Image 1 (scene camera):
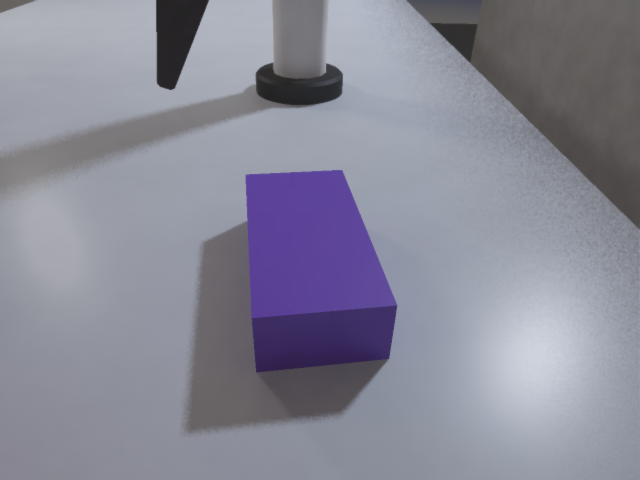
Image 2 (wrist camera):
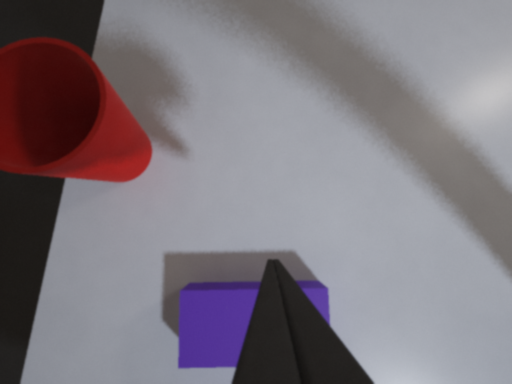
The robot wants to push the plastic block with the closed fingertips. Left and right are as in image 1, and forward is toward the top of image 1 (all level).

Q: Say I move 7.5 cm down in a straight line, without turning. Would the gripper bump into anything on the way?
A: No.
